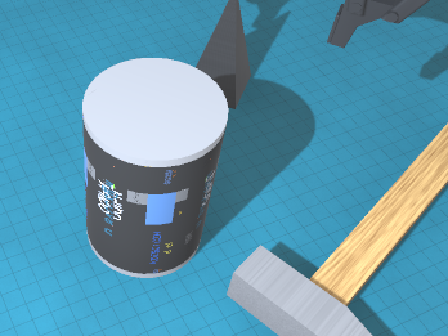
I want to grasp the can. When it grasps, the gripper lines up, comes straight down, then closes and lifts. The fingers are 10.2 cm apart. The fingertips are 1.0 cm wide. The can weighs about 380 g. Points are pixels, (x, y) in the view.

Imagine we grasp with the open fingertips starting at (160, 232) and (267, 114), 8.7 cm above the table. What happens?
It slips out as the fingers close.
